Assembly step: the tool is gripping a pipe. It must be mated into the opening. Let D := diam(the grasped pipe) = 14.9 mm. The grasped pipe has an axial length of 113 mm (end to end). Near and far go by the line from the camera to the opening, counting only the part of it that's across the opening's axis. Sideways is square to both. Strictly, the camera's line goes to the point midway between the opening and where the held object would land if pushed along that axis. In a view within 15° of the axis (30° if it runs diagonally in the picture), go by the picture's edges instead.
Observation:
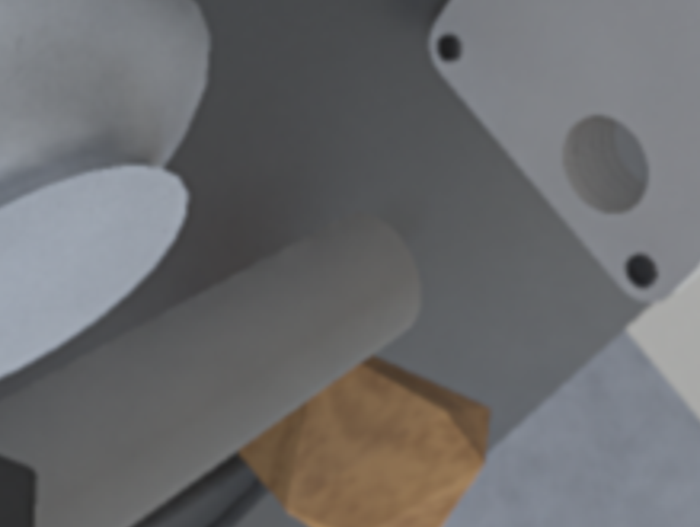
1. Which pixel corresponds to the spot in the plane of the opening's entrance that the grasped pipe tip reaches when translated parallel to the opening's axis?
(606, 166)
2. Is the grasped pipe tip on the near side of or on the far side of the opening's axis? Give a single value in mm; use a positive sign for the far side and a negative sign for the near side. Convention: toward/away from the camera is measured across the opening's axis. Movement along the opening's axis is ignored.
-0.2
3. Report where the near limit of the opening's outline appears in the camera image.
(642, 147)
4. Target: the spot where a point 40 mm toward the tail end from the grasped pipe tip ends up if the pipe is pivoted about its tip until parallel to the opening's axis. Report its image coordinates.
(69, 412)
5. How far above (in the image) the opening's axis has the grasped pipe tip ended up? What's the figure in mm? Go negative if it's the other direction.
-0.4
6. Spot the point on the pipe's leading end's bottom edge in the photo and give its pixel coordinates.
(400, 332)
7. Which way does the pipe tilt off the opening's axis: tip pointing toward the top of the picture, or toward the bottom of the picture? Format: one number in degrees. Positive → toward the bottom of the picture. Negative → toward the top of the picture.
-5
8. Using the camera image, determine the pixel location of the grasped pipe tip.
(373, 273)
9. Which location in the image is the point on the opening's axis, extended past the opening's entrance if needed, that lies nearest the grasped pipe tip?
(370, 270)
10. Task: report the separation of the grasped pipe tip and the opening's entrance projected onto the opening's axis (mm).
55.3 mm
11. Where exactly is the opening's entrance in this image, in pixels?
(604, 164)
